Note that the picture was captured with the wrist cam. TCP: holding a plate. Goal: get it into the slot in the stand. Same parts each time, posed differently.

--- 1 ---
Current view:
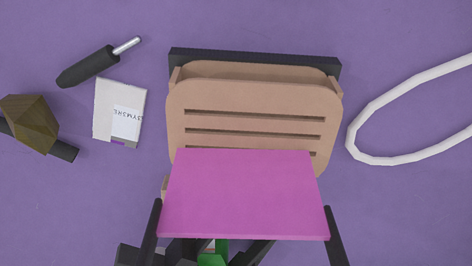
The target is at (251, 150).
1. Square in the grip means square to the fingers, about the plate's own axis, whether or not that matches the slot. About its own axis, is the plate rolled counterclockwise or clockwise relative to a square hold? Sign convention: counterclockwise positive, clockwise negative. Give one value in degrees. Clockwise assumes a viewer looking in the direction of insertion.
+2
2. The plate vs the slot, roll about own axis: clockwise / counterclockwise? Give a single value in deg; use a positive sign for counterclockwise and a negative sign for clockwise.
+3
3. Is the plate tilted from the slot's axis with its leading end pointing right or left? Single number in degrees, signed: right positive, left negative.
+1
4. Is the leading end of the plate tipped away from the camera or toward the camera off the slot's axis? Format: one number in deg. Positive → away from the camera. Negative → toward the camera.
-2
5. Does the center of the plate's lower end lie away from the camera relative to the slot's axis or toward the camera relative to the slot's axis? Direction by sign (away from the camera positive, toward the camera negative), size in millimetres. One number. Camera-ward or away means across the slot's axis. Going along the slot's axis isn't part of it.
-1
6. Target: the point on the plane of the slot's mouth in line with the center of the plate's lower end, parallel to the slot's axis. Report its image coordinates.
(242, 150)
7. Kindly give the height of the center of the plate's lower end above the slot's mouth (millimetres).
0 mm

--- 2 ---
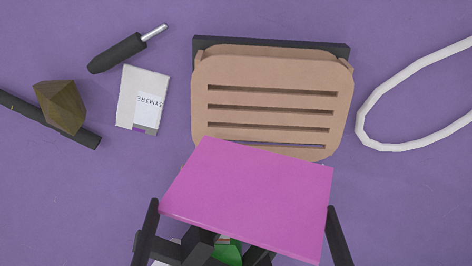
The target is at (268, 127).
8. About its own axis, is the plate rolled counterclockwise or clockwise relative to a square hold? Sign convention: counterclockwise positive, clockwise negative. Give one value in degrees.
+2
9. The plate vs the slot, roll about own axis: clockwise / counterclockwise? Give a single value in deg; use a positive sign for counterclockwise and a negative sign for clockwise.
0
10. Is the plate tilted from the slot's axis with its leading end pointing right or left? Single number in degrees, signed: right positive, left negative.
+21
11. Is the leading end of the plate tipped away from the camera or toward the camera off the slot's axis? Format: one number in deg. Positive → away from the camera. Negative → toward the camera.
-6
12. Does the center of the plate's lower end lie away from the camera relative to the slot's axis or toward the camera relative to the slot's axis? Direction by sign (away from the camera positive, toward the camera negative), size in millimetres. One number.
+4
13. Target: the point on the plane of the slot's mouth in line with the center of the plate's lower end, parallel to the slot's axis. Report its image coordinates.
(262, 134)
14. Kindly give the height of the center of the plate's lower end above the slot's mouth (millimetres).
19 mm

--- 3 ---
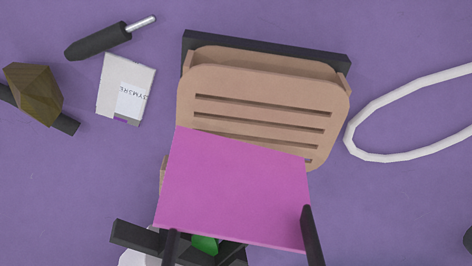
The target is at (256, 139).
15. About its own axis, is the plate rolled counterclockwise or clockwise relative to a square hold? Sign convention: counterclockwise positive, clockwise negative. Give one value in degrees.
-16
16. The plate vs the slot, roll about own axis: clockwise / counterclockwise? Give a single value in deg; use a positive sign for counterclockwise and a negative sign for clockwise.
-10
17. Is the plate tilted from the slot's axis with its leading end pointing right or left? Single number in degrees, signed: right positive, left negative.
+2
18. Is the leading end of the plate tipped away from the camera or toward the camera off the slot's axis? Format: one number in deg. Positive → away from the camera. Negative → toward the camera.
-8
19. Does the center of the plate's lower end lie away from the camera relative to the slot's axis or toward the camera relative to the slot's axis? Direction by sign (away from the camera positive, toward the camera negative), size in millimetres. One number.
-4
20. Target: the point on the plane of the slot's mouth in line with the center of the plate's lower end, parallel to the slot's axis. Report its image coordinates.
(242, 133)
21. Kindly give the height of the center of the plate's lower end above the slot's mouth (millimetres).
9 mm

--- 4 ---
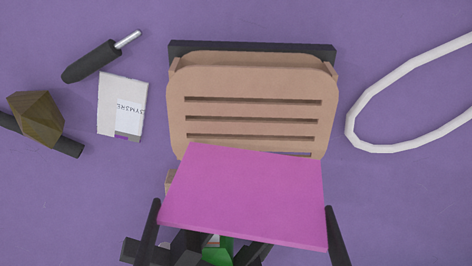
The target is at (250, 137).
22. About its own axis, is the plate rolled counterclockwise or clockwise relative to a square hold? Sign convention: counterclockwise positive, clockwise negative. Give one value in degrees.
0
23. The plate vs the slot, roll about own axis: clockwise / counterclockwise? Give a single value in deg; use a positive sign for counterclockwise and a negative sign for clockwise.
-2
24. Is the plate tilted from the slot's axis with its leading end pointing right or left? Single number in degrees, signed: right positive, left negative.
+9
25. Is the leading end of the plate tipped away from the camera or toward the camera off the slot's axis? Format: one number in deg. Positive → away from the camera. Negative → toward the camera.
-3
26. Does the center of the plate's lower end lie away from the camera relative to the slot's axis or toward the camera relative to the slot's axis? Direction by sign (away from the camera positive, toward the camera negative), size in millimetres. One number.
+5
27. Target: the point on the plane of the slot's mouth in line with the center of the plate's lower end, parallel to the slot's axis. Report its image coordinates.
(253, 143)
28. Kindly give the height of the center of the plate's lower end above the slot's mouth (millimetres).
8 mm

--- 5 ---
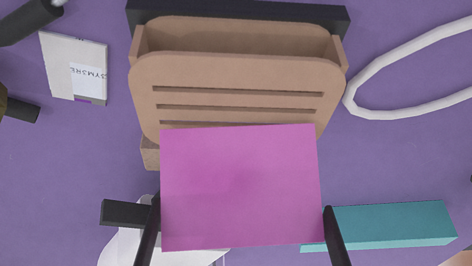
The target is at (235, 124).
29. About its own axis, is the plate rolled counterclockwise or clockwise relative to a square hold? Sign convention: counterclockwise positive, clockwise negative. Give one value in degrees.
-1
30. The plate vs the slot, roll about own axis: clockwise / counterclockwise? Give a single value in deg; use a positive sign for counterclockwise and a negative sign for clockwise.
+2
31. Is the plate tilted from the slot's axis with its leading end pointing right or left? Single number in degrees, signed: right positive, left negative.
-1
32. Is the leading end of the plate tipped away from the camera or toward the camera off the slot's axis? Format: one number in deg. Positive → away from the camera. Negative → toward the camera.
-27
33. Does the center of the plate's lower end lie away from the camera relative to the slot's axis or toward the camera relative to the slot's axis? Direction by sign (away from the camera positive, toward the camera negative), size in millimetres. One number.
-3
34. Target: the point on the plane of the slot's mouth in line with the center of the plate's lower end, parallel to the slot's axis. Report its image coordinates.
(237, 120)
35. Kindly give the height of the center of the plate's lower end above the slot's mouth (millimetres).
3 mm

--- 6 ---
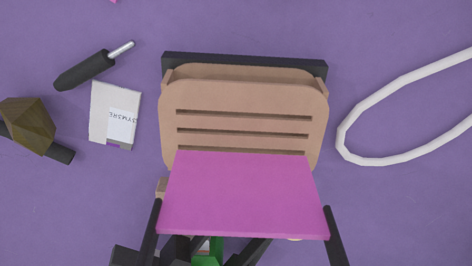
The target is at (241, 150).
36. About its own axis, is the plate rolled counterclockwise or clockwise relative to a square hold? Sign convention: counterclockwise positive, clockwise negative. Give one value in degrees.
0
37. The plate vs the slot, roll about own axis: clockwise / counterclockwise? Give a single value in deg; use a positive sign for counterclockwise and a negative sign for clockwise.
0
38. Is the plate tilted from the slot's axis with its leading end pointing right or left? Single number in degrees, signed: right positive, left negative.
0
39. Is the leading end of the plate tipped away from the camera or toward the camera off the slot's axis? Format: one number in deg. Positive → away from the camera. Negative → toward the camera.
0
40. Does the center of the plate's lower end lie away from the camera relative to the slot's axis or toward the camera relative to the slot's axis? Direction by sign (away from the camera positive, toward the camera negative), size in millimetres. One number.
0
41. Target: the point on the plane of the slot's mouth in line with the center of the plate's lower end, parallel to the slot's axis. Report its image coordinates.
(241, 150)
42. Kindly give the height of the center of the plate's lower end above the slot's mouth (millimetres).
4 mm

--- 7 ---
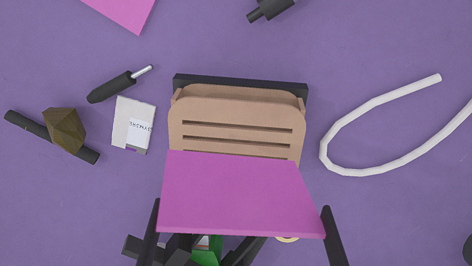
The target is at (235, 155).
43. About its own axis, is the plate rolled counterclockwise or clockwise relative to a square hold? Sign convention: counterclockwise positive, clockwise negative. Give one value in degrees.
-7
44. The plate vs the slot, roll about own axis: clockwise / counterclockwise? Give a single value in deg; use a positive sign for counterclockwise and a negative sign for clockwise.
-7
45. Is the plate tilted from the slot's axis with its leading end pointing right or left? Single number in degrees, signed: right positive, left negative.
-10
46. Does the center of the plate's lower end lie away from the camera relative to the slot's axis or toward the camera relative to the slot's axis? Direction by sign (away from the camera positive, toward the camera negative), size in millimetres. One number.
-22
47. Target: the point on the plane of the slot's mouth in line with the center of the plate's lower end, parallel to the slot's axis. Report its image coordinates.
(236, 127)
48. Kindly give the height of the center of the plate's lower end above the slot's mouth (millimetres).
33 mm

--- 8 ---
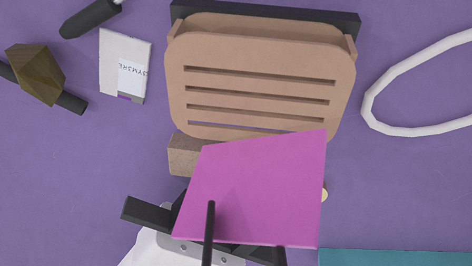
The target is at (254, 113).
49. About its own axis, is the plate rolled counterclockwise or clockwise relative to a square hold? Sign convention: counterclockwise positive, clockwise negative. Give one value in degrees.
+34
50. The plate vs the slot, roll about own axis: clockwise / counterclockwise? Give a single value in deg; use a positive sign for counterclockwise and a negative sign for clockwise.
+32
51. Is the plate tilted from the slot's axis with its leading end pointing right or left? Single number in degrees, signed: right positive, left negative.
+7
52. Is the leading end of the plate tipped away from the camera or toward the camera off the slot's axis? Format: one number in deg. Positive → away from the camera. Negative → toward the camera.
-12
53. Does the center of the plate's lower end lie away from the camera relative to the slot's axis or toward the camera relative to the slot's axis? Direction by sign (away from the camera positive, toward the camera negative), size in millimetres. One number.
+9
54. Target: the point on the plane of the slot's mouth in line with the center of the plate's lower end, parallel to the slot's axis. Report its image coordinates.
(259, 126)
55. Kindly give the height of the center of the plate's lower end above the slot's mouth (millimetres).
10 mm
